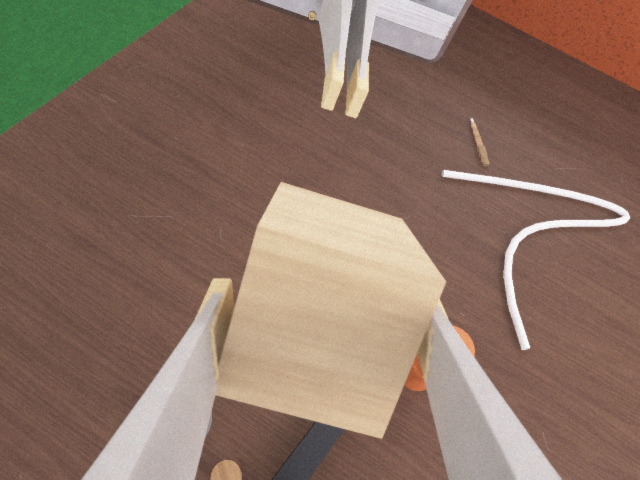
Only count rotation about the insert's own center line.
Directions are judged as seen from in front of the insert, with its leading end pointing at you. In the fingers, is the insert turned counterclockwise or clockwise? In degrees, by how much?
counterclockwise, 17°

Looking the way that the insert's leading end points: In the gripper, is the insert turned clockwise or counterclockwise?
clockwise
